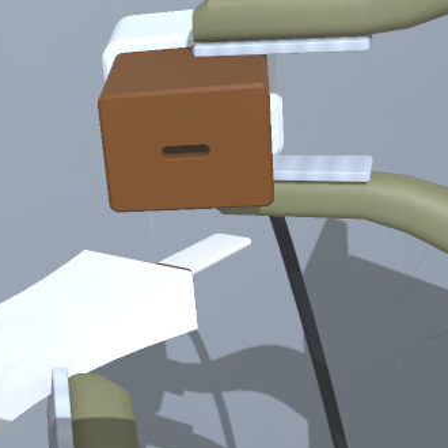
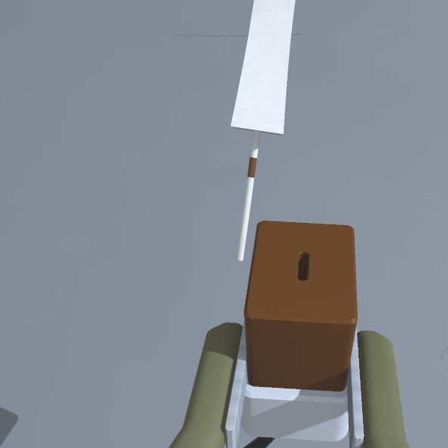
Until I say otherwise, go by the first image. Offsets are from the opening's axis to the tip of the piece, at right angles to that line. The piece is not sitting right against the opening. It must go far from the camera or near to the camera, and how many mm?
Near to the camera, by 7 mm.
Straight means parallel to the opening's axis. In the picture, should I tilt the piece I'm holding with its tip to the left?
Yes
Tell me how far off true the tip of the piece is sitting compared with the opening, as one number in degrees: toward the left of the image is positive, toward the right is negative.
-35°
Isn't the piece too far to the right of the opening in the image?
Yes
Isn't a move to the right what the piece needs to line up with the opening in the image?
No
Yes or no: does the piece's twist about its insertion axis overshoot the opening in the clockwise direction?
No
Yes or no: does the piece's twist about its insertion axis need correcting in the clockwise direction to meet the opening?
Yes
